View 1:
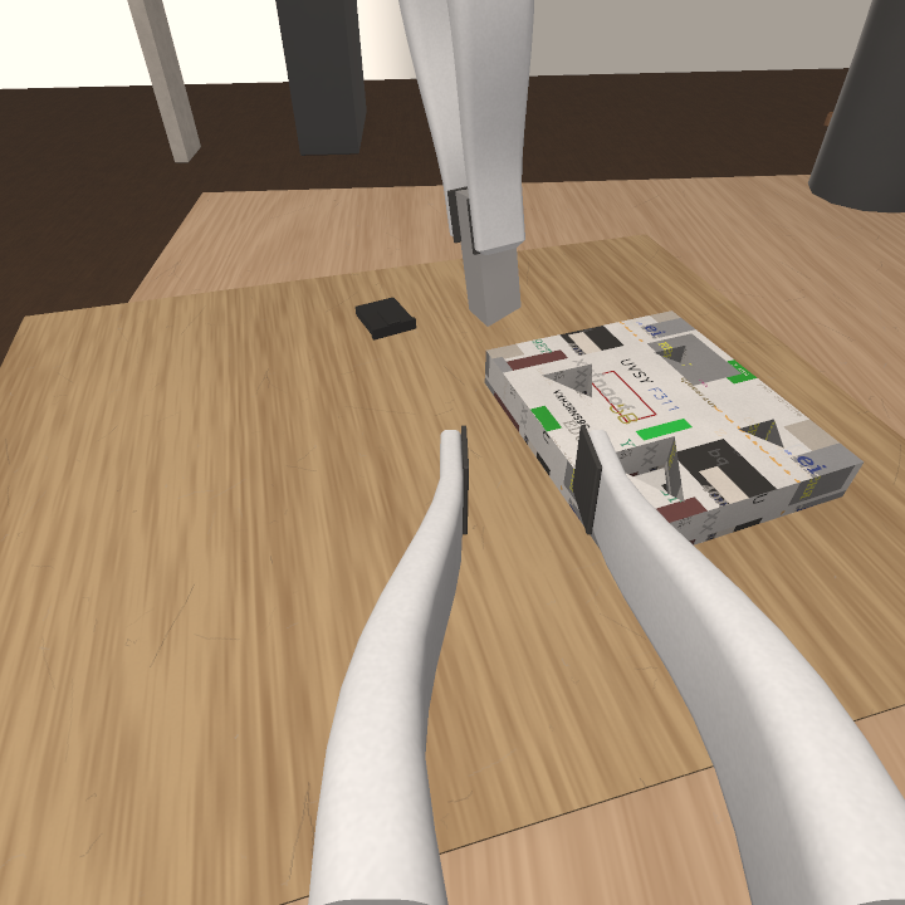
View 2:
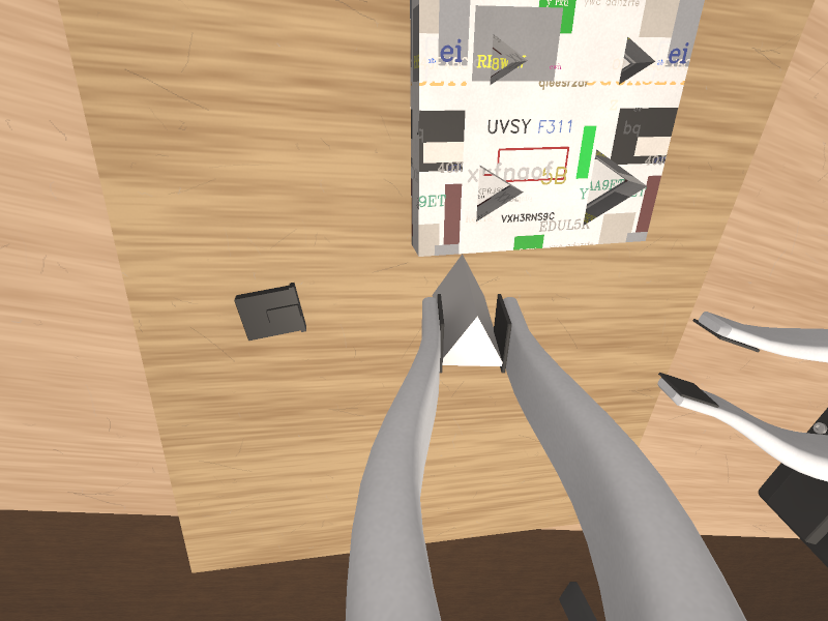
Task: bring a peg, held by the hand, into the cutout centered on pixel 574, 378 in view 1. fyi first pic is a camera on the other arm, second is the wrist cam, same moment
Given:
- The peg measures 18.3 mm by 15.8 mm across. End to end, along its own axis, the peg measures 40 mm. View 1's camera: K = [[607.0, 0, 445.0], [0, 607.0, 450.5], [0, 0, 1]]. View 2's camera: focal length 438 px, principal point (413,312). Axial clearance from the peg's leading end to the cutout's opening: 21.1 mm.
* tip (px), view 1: (492,314)
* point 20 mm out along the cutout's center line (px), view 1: (582,329)
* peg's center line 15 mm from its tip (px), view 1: (488,271)
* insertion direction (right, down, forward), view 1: [0.01, 0.74, 0.68]
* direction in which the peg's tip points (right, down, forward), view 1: [0.14, 0.82, 0.55]
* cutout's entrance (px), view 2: (493,193)
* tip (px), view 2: (459,282)
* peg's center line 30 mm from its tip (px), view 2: (469,330)
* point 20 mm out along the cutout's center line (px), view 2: (514,206)
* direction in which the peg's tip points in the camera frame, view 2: [0.00, -0.52, 0.86]
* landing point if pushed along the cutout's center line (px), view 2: (444,261)
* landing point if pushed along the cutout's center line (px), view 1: (490,365)
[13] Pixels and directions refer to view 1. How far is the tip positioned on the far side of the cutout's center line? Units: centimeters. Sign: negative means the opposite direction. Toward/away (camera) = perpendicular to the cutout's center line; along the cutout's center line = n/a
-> 0.34
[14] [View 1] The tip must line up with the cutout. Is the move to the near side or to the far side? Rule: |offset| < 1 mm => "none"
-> near side
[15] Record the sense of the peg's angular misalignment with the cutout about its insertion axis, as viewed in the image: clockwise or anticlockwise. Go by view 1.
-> clockwise
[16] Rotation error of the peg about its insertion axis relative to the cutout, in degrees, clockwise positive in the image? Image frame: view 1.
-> +32
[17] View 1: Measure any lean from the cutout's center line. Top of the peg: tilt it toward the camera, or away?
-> Toward
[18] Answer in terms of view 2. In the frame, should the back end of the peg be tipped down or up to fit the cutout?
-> up
